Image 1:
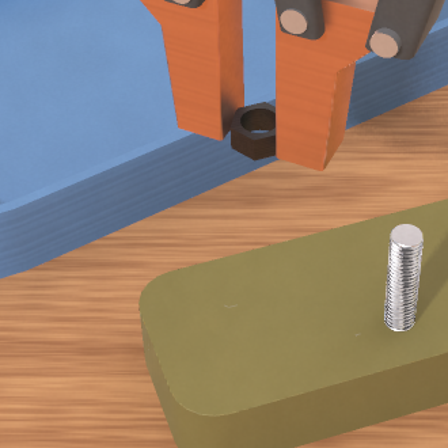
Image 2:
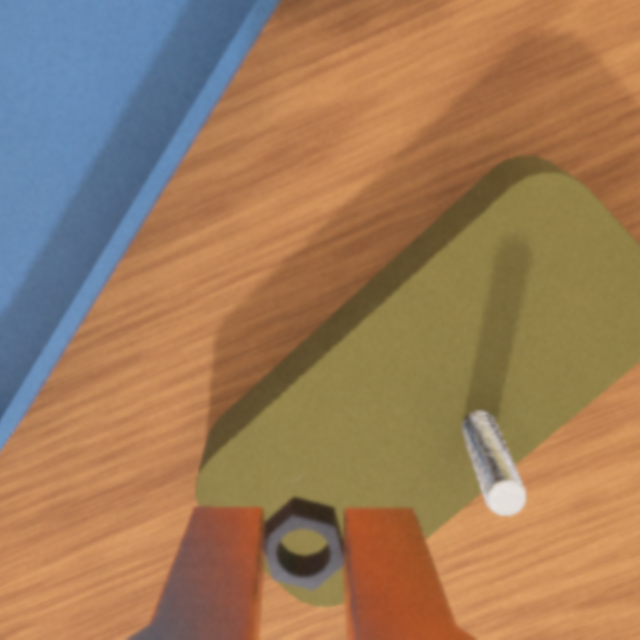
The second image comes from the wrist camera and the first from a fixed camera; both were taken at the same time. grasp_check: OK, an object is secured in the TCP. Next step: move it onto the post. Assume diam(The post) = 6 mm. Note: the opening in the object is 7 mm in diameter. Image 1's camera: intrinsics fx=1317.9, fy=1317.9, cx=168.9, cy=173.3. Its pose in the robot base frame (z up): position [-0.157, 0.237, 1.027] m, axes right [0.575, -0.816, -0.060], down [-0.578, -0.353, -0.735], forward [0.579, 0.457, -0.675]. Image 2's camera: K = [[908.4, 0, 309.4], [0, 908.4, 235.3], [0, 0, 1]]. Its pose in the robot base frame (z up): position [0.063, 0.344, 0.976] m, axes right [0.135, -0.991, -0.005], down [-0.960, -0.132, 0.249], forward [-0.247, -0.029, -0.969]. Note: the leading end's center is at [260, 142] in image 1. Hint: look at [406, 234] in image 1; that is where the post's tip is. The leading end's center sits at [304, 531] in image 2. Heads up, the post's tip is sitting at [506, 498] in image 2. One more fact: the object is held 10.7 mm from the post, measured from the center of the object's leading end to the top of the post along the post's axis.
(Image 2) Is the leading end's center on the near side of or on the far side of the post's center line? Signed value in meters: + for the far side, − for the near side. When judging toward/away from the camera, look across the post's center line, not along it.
-0.0069
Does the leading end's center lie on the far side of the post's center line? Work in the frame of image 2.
no
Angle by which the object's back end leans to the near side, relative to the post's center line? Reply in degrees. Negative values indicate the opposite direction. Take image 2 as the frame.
1
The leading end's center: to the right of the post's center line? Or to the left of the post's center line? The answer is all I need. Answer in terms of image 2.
left
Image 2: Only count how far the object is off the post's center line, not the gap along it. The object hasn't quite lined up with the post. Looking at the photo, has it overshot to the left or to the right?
It has overshot to the left.
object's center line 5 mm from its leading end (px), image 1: [259, 121]
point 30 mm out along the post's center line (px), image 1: [418, 105]
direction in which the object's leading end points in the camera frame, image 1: [0.07, 0.75, 0.66]
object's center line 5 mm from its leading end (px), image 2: [303, 553]
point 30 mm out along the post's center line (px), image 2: [561, 639]
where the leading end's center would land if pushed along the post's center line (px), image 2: [305, 490]
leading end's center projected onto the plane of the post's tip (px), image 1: [260, 184]
